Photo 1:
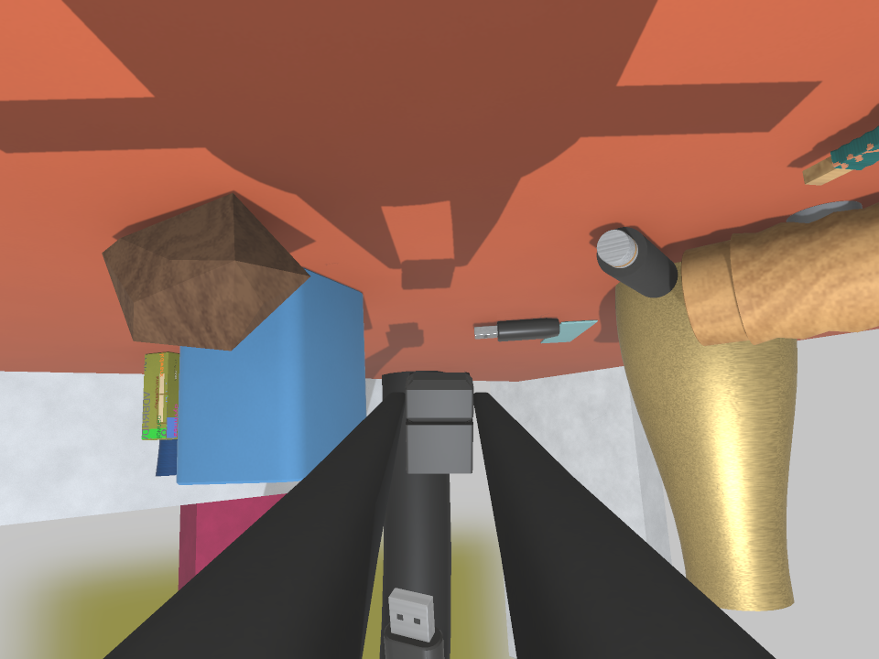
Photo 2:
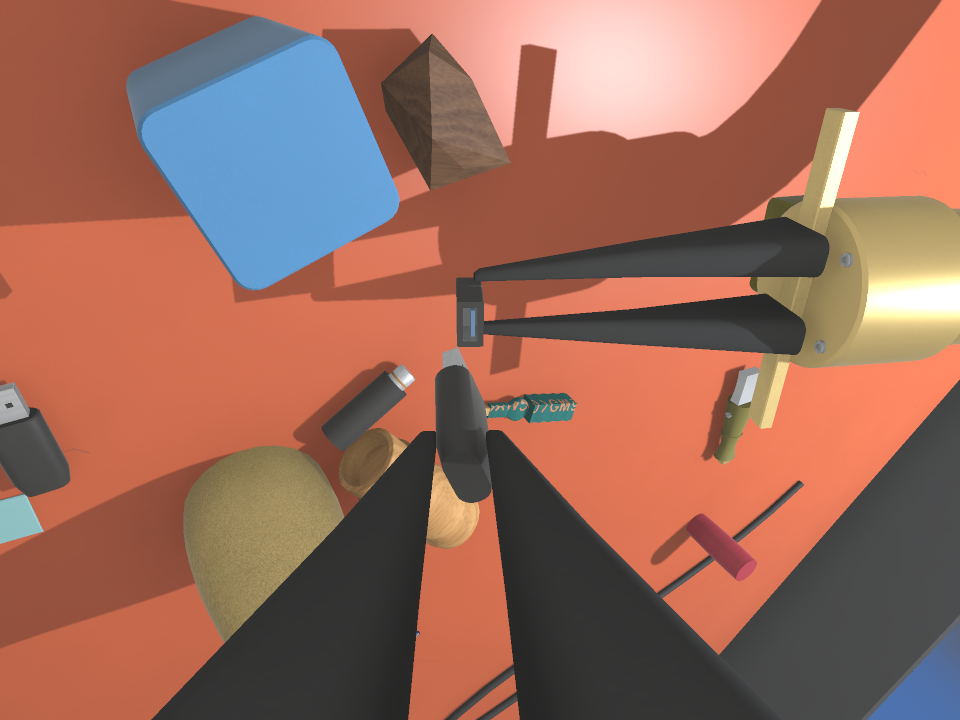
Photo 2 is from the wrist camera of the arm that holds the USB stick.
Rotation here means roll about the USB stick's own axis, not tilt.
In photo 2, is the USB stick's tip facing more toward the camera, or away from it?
Away
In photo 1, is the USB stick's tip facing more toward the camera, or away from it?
Toward
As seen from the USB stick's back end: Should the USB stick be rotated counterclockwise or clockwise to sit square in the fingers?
Clockwise
